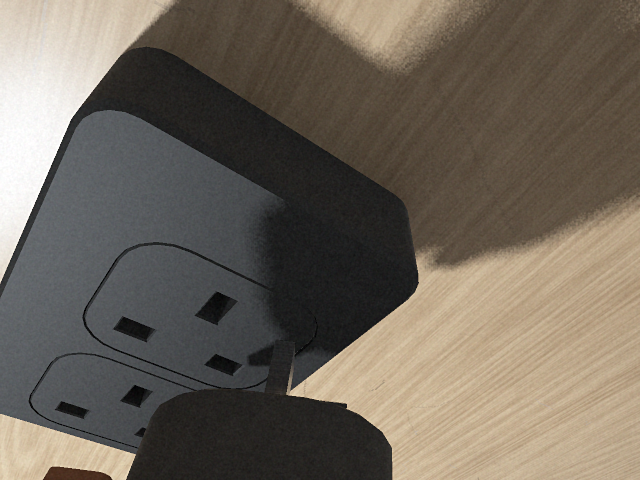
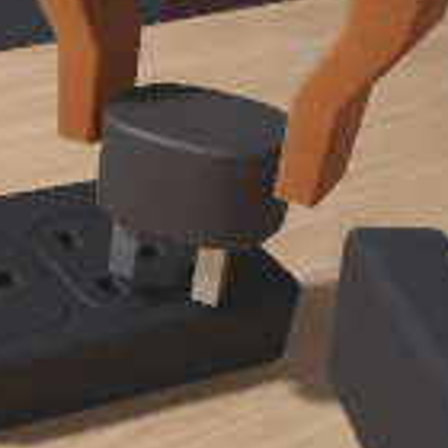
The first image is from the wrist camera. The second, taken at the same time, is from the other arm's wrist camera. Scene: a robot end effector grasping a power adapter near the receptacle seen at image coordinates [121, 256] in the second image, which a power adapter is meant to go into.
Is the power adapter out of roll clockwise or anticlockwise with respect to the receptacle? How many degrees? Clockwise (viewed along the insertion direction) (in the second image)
Anticlockwise, 32.5 degrees
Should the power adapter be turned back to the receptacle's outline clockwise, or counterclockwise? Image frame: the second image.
clockwise
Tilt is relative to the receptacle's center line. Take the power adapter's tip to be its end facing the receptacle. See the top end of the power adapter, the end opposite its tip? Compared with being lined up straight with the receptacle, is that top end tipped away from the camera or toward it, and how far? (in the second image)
Away from the camera, 4.5 degrees.
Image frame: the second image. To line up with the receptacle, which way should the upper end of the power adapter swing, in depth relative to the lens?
Toward the lens
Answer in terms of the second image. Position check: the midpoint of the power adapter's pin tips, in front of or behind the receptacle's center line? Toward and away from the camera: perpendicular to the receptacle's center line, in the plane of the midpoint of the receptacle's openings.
In front
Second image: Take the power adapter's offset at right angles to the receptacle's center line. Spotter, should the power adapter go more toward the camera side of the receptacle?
No
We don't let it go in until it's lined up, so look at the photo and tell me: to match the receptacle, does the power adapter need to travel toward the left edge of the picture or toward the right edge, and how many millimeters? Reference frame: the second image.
Toward the left edge, 15.4 mm
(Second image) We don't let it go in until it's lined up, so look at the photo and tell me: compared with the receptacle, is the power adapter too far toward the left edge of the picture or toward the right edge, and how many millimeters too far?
Toward the right edge, 15.4 mm
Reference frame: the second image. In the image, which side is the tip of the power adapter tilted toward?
Right
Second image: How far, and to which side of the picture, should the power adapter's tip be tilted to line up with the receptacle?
3.2° to the left
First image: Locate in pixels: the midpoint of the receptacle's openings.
(200, 327)
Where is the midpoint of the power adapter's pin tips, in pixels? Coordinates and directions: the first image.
(284, 373)
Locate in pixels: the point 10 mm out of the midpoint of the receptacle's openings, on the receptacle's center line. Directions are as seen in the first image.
(190, 366)
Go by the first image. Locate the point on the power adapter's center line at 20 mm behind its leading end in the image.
(268, 463)
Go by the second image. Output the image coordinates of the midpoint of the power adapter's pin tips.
(180, 271)
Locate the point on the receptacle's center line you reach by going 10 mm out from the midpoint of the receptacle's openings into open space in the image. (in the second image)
(126, 223)
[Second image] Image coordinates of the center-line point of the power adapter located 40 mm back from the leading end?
(202, 120)
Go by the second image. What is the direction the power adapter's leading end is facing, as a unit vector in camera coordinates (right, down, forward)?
[-0.07, 0.86, 0.51]
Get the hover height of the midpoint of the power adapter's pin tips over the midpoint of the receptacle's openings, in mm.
6.4 mm
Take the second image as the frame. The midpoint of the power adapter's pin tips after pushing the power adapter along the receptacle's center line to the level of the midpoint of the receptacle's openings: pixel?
(175, 293)
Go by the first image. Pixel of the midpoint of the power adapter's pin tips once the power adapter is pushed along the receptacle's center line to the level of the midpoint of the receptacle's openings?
(286, 349)
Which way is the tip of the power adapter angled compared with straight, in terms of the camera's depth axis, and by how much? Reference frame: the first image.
Away from the camera, 2.5°
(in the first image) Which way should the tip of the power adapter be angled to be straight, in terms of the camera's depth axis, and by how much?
Toward the camera, 2.5°
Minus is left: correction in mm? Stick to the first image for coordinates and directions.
-19.3 mm
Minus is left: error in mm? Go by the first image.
19.3 mm
